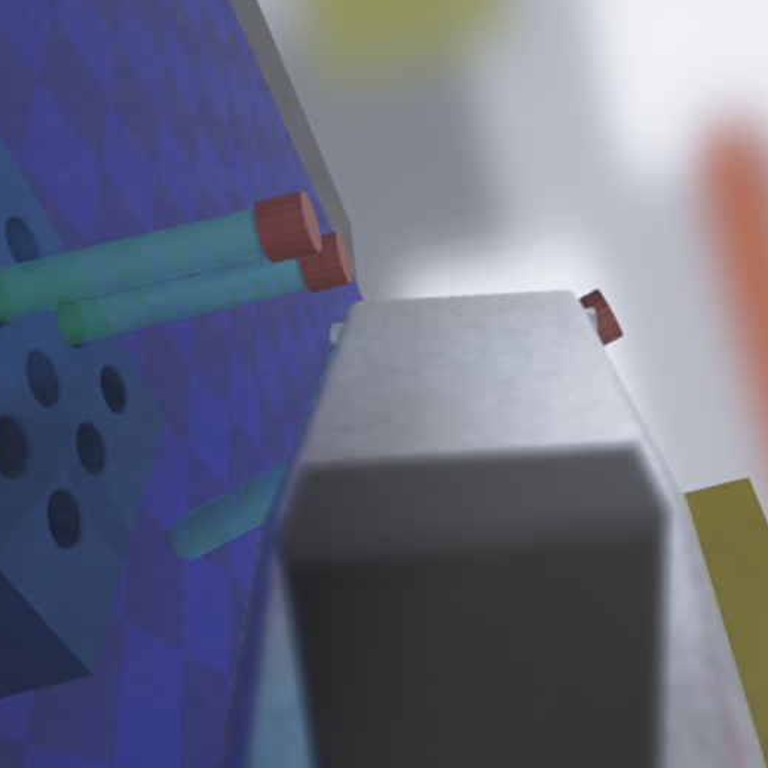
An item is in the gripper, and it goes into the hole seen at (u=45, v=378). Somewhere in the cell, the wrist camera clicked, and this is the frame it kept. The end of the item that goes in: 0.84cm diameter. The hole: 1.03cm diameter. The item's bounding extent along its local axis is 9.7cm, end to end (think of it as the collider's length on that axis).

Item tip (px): (171, 546)
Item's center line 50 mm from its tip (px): (397, 426)
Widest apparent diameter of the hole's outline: 58 px
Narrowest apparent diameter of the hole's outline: 32 px
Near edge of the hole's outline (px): (28, 378)
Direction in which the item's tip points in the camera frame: [-0.88, 0.47, 0.02]
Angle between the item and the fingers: 93.3°
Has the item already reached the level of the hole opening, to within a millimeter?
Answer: No
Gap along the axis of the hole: 8 mm
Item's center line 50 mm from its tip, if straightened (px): (422, 485)
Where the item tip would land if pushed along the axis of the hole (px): (131, 556)
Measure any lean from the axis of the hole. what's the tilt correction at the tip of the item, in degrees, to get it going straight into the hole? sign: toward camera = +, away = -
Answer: +3.9°
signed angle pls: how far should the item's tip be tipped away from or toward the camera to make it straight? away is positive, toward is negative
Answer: -3.9°
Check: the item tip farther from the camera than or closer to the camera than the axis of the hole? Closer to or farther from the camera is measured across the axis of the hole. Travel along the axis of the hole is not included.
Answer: Farther
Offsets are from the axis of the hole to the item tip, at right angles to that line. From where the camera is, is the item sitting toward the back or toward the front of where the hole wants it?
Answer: back
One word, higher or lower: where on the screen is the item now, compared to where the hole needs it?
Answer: lower
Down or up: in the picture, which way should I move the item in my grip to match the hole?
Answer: up
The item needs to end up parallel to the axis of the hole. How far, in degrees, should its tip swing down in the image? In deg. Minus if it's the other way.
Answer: -14.4
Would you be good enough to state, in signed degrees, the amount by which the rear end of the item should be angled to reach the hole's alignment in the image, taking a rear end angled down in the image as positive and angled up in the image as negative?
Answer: +14.4°
